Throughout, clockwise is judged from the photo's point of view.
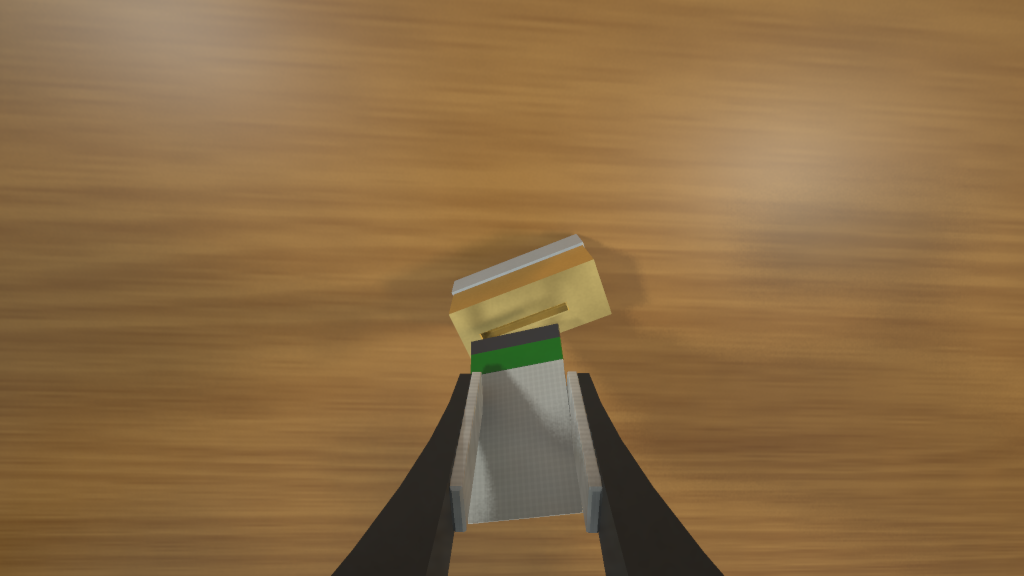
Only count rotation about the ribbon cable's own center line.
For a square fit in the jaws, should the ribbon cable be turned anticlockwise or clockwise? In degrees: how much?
Clockwise, 17.2 degrees
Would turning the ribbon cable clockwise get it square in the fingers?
Yes
